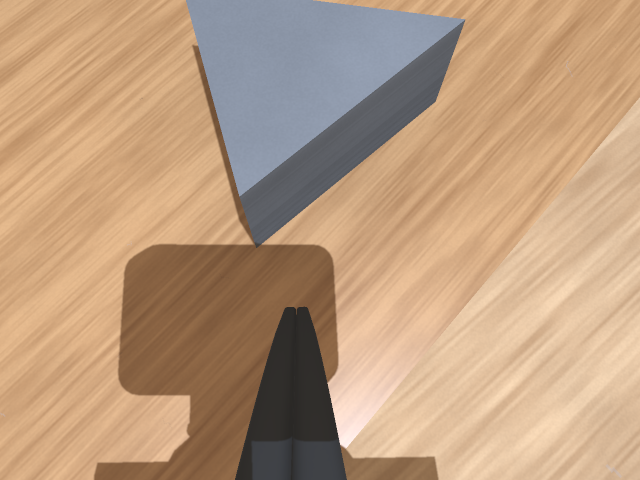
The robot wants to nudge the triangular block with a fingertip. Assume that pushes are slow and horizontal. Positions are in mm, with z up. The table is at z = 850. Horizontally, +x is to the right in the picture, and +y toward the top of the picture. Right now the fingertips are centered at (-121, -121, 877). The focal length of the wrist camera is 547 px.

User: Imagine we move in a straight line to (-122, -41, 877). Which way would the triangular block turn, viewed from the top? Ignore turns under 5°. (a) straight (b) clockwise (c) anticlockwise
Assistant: b
